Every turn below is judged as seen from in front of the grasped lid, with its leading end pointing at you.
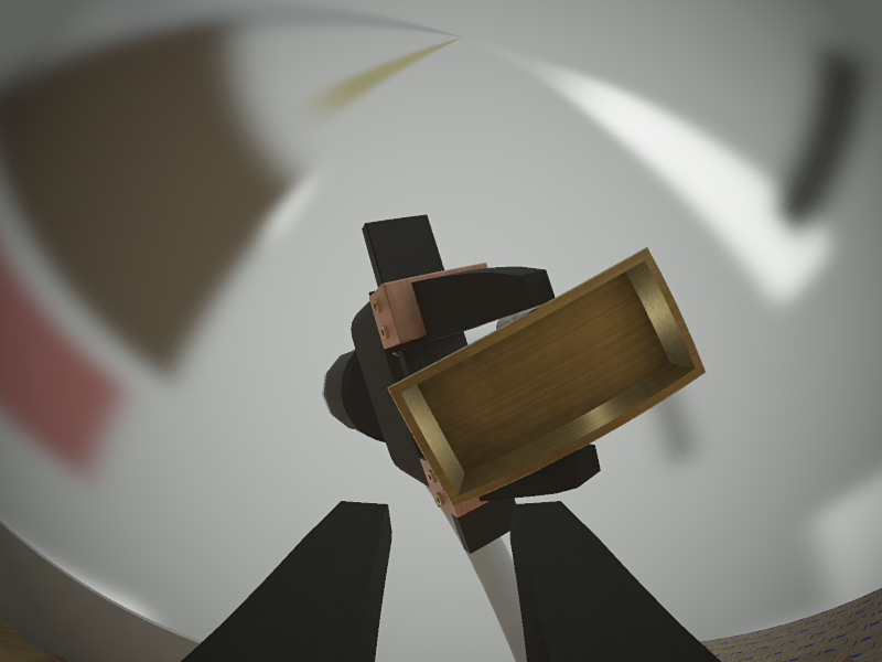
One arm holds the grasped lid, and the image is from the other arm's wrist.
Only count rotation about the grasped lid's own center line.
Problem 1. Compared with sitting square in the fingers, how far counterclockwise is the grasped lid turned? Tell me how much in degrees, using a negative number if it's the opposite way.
11
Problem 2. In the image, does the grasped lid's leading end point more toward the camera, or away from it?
toward
